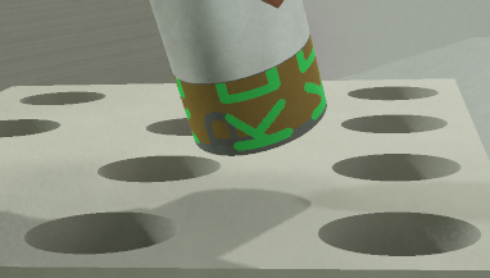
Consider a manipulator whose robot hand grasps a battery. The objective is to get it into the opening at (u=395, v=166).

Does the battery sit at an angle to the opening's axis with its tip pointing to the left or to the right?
right

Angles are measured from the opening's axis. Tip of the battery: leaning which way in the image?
Right

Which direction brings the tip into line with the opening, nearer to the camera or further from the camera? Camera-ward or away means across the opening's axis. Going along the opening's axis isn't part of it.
further

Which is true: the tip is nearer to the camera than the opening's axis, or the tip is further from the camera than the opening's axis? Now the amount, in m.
nearer, 0.020 m

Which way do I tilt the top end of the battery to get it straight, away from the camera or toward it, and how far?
Away from the camera, 16.9 degrees

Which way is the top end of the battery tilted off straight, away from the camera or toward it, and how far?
Toward the camera, 16.9 degrees
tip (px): (260, 121)
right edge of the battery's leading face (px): (327, 107)
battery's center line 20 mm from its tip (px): (232, 23)
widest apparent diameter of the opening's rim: 129 px
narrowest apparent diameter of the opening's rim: 28 px
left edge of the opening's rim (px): (331, 167)
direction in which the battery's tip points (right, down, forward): [0.27, 0.78, 0.56]
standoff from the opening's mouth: 0.013 m
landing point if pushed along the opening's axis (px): (262, 191)
